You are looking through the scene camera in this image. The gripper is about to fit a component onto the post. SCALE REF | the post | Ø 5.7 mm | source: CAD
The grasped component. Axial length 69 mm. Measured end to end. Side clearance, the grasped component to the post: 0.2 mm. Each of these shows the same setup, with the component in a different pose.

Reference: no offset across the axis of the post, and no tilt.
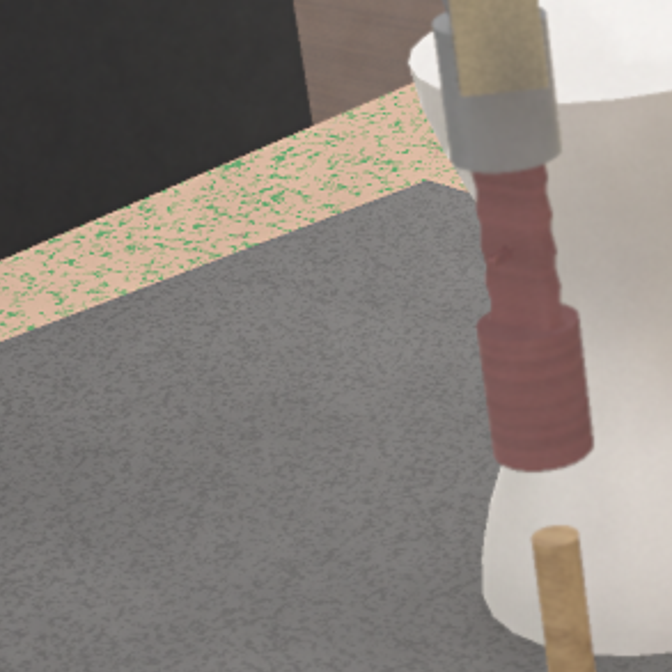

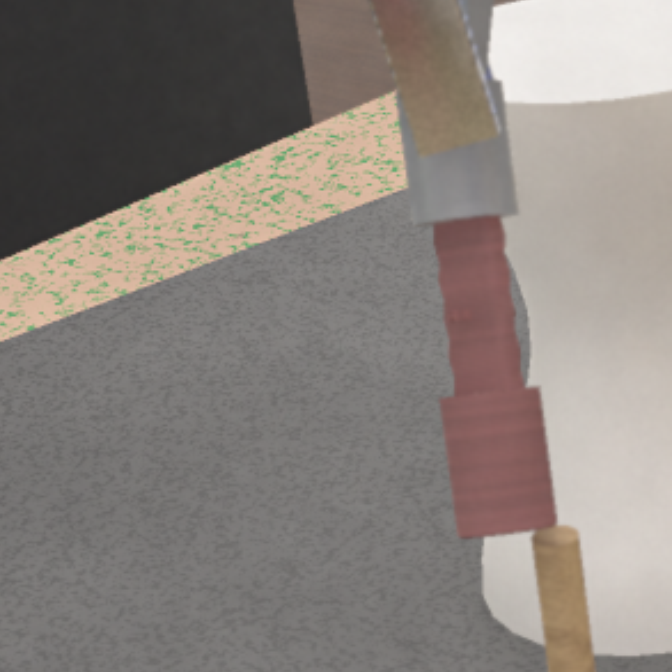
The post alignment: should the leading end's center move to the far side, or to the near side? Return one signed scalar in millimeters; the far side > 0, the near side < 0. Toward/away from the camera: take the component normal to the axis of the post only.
2.1
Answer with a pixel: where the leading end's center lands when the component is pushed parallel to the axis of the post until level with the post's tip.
[510, 549]

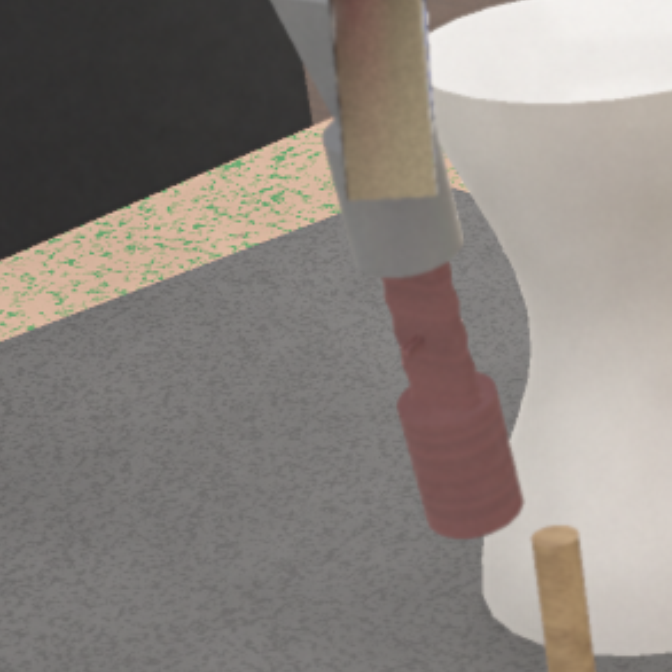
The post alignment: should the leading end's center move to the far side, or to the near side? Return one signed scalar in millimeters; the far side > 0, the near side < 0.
-7.2
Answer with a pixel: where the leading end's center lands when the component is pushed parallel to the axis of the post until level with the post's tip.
[476, 519]

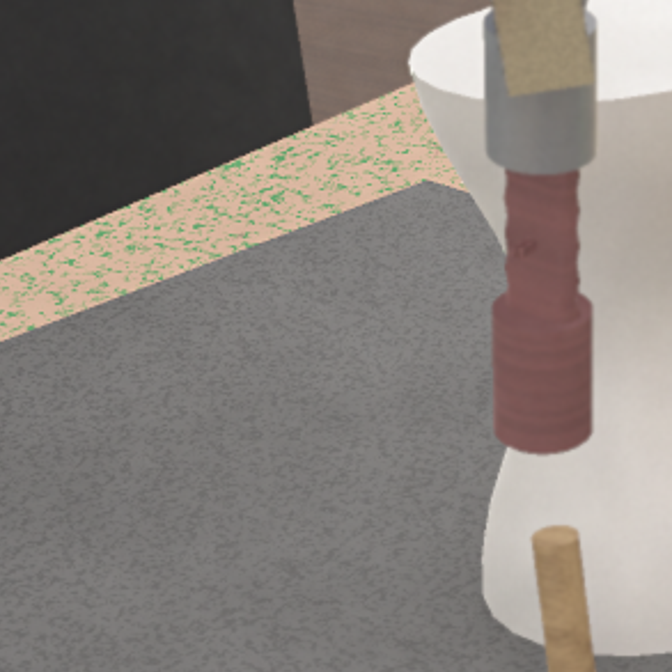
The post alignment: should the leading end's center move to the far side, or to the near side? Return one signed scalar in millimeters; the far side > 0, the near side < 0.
-7.3
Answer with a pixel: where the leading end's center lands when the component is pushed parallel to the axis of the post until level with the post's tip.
[553, 508]

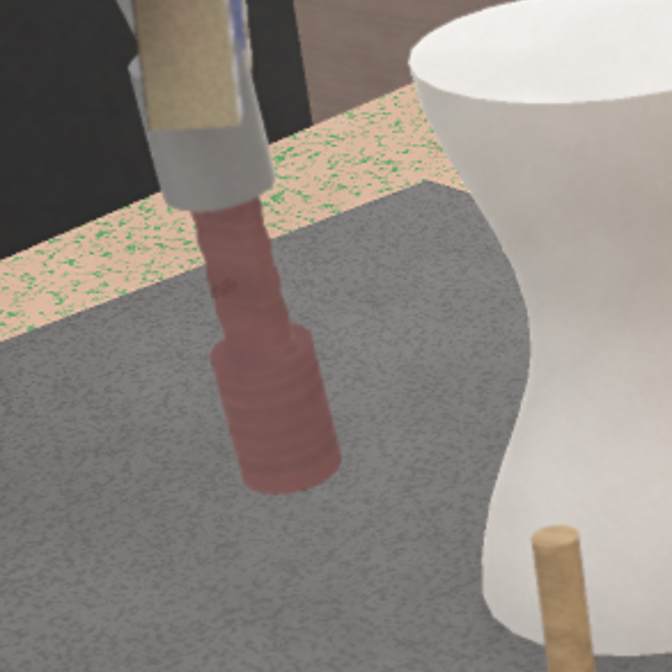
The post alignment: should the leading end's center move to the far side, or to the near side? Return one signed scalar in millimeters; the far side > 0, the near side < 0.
-8.0
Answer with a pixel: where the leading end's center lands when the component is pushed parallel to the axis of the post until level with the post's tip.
[305, 542]

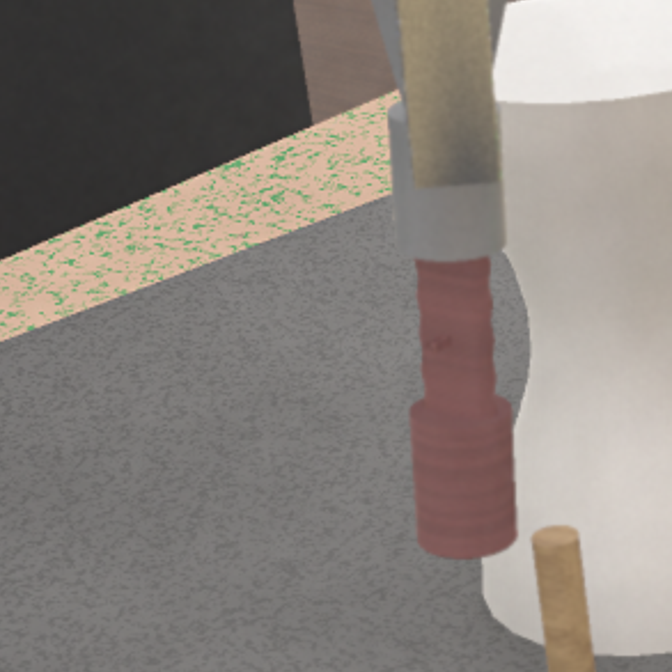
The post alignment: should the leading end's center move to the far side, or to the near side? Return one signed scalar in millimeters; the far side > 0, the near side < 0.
0.3
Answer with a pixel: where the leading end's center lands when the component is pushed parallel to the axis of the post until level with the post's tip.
[469, 548]

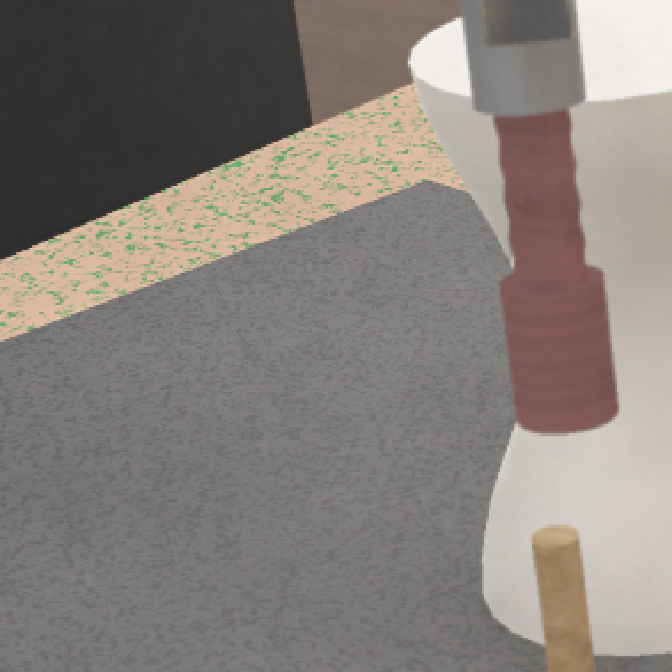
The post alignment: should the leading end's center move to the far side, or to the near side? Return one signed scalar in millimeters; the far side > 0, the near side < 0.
6.0
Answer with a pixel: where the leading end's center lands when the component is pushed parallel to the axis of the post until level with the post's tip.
[585, 555]

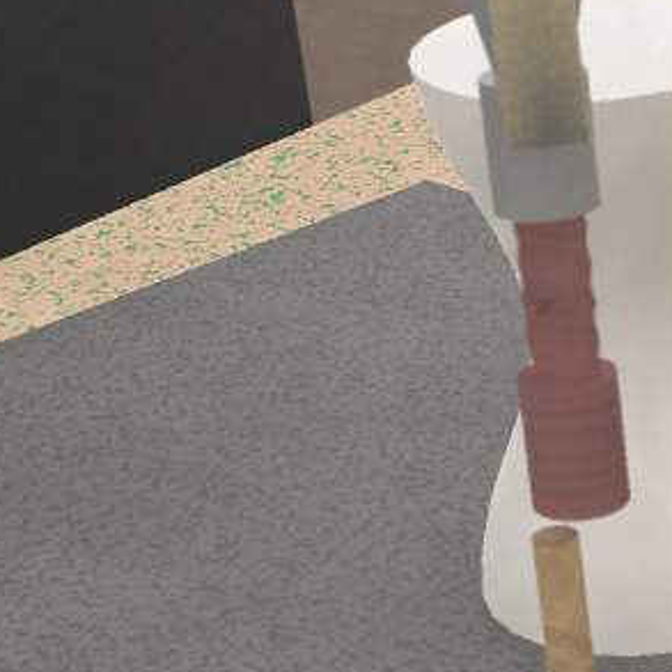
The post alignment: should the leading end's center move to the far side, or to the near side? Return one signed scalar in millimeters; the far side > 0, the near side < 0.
-2.4
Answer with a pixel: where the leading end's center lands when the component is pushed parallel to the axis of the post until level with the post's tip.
[584, 523]
